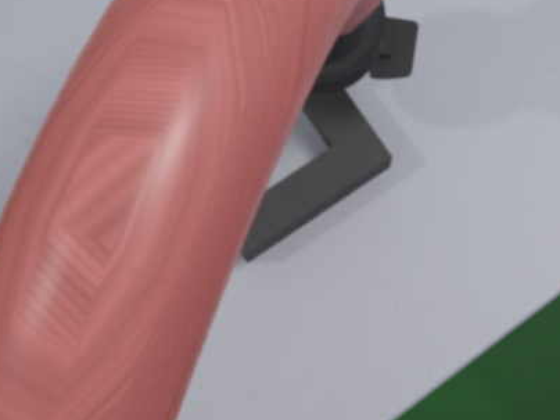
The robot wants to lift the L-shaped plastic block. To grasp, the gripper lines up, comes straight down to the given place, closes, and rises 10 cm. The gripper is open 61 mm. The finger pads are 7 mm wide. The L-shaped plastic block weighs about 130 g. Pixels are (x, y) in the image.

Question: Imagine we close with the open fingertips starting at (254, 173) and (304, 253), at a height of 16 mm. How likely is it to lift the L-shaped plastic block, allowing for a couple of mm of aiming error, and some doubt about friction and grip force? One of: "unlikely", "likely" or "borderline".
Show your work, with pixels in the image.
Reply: Way in: clear.
The fingers overlap it by 19 mm from their tips.
Width at the pads: 26 mm
Once gripped, the pads press on it head-on.
Weight: about 130 g
Center of mass: (314, 168), 36 mm horizontally from the middle of where it's gripped
The pads can hold that.
Answer: likely
